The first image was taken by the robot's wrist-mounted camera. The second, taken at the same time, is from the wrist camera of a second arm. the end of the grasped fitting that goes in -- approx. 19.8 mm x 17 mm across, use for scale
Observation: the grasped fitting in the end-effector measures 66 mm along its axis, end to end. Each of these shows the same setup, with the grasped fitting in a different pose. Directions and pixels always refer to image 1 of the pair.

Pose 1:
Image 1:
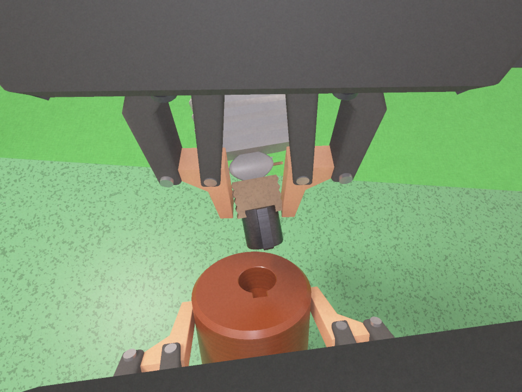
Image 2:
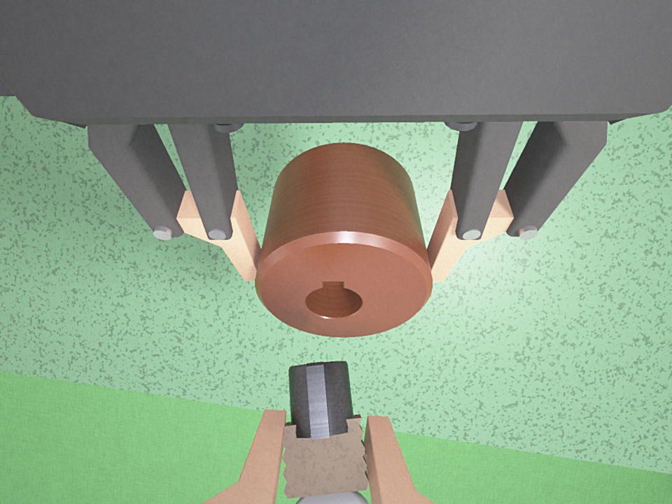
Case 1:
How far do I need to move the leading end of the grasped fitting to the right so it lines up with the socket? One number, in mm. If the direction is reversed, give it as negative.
-4

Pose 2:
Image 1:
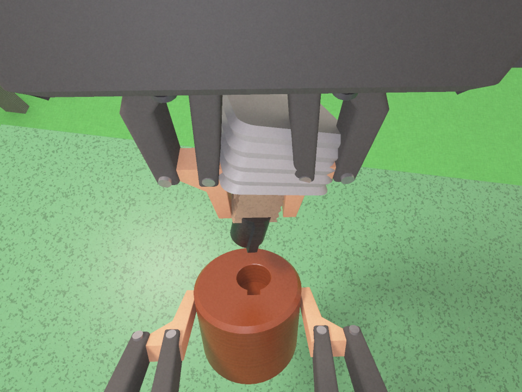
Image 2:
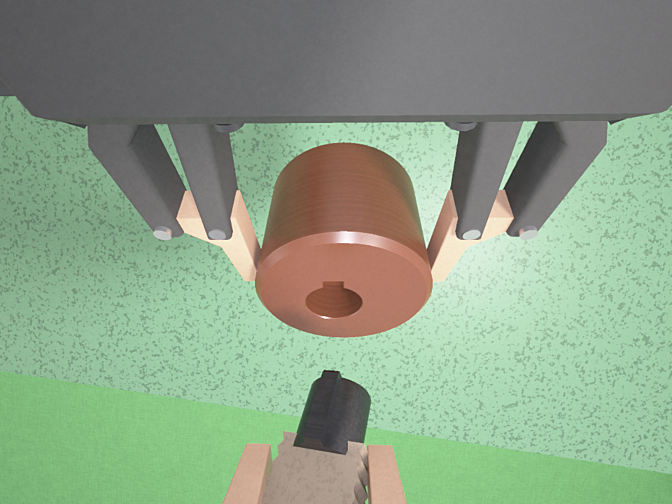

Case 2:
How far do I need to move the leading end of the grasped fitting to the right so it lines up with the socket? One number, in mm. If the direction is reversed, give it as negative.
3

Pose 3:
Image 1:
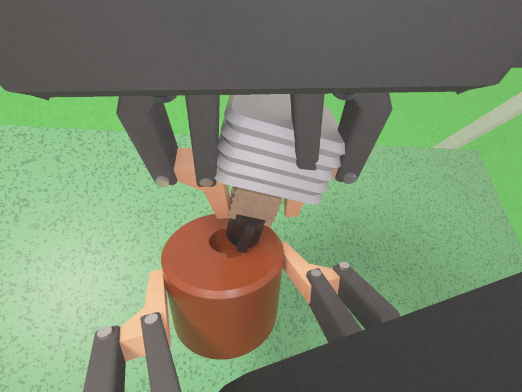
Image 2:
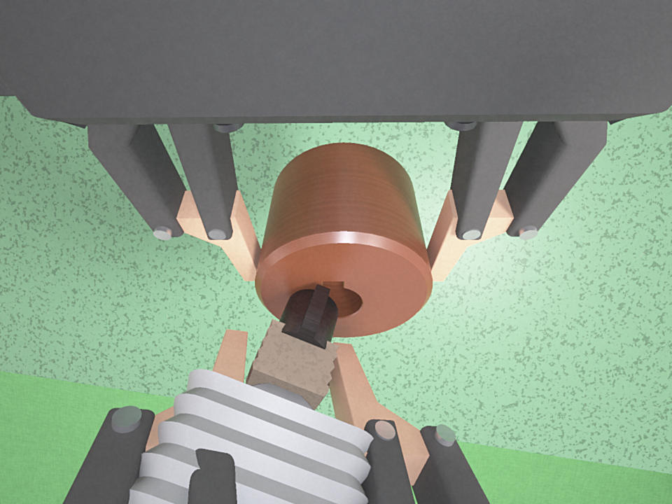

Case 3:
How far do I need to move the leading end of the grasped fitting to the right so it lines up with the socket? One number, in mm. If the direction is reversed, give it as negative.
-7
